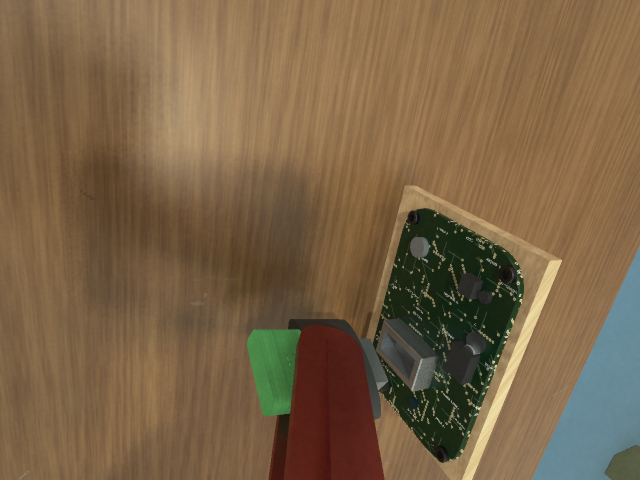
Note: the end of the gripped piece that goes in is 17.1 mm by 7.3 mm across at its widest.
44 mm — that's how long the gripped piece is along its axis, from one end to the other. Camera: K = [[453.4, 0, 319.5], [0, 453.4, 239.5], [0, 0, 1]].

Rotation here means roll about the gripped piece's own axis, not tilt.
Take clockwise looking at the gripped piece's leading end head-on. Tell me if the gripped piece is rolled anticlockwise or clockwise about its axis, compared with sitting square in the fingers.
anticlockwise

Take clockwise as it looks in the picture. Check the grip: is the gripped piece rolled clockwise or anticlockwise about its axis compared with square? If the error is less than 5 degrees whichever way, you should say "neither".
clockwise

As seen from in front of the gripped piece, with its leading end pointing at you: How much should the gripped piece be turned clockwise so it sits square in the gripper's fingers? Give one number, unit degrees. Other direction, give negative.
22

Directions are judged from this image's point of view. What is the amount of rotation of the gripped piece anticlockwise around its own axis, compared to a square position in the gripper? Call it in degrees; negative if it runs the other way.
-22
